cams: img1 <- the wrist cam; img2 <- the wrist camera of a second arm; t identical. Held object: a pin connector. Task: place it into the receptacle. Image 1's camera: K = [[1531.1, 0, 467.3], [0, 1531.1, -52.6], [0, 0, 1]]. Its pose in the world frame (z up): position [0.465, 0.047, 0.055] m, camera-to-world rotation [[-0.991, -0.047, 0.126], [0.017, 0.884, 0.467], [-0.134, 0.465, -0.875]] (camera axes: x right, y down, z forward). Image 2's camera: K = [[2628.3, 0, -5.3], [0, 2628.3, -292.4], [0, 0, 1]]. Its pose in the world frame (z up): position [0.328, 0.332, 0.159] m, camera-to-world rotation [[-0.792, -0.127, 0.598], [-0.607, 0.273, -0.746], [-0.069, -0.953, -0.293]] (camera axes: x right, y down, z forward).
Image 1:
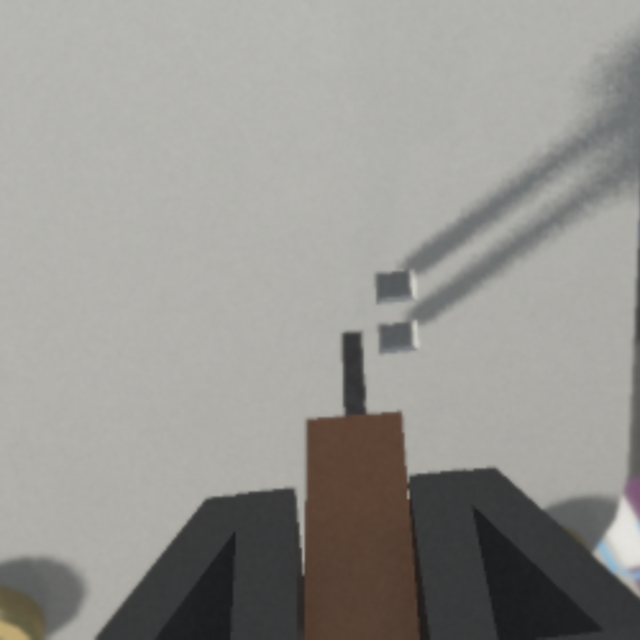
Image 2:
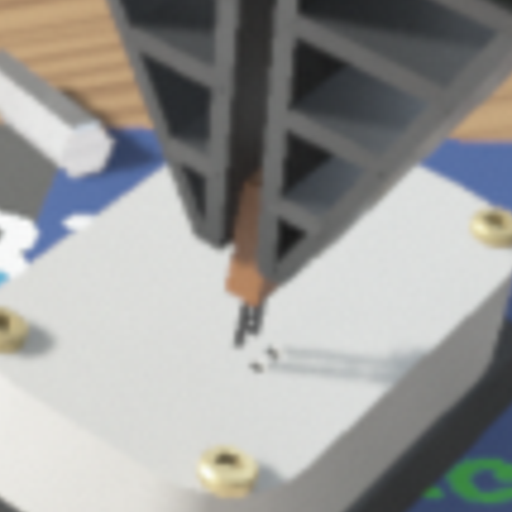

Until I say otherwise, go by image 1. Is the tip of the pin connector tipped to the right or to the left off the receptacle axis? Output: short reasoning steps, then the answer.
Tip at (354, 365)
10 mm back along its center line: (359, 512)
If it were straight, that would be at (366, 516)
The difference has a component of 6.1 px to the left
At about 21.59 px/mm, that's 6.1 / 21.59 = 0.3 mm
Its rear end leans asin(0.3 / 10) = 2° that way, so its tip points to the right
Answer: right
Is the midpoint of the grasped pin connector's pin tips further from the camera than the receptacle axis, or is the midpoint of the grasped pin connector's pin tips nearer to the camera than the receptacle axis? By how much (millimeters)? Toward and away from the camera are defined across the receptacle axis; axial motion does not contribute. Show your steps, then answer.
Image 1: tip at (354, 365), receptacle at (396, 312)
Image 2: tip at (246, 339), receptacle at (267, 359)
Let g be the gap along the axis, d the offset away from image 1's camera, and s the offset to the right in image 1
s ≈ -2.5 mm
In image 1 it looks 2.4 mm out along the axis: 0.66 g + 0.75 d + 0.02 s = 2.4
In image 2 it looks 1.6 mm out along the axis: 0.78 g - 0.57 d - 0.24 s = 1.6
Solving: g = 2.2 mm, d = 1.3 mm
Answer: 1.3 mm further
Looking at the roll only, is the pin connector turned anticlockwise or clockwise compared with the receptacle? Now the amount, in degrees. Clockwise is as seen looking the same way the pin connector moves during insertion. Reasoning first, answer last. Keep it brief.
Across its tip, its midline runs from (344, 366) to (364, 364)
Matched to the receptacle, that would run from (344, 366) to (364, 364)
So it's rolled about 0°
Answer: 0 degrees
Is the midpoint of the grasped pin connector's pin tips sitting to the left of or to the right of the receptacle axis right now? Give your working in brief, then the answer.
Tip at (354, 365), receptacle at (396, 312)
Gap along the axis ≈ 2.2 mm
Pushed straight in, it lands at (351, 336)
Its miss has a component of 47.5 px to the left
Scale that way ≈ 18.76 px/mm
Offset = 47.5 / 18.76 = 2.5 mm
Answer: left
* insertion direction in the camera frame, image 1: [-0.12, -0.46, 0.88]
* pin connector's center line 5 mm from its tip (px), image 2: (253, 304)
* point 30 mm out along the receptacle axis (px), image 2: (314, 151)
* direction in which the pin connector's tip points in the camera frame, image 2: [-0.13, 0.91, 0.40]
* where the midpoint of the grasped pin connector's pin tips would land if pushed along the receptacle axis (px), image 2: (243, 354)
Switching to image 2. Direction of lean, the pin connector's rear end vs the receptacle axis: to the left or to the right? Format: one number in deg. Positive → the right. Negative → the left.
-1
